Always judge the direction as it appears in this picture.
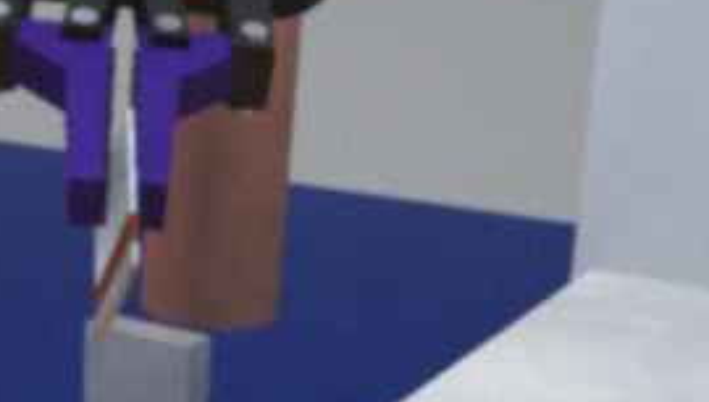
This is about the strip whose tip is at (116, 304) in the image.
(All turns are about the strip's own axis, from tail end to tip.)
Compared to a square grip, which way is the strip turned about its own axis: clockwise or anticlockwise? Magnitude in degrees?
13.3° clockwise
